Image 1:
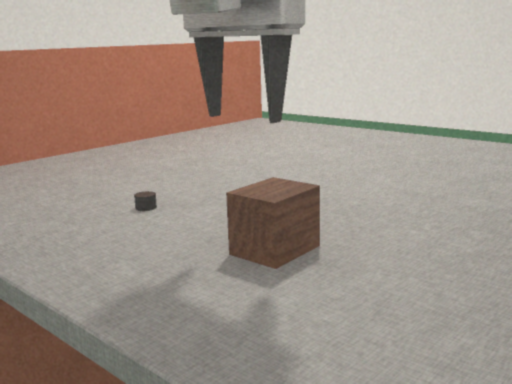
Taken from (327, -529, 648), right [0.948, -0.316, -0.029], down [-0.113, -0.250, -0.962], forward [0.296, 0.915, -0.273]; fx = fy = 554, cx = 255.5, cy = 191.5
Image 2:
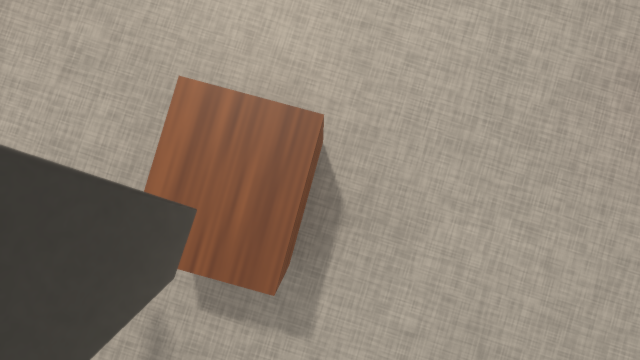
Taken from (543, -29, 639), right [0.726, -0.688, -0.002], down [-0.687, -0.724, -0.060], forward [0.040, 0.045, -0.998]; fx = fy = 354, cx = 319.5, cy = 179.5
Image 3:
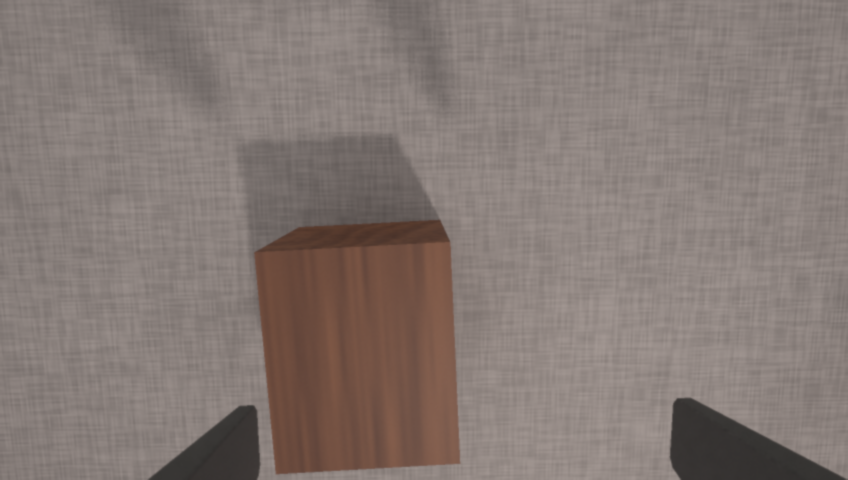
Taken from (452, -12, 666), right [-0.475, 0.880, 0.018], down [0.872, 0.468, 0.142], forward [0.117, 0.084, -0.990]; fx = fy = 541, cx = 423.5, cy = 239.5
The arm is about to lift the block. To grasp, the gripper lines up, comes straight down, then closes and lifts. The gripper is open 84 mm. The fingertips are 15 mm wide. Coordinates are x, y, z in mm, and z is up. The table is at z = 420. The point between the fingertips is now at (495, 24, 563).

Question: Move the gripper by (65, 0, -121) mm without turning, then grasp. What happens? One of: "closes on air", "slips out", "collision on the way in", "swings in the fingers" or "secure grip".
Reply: secure grip

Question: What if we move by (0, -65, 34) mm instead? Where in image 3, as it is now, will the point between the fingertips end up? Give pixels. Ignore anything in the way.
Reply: (58, 344)

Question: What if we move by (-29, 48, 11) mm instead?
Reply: (775, 450)
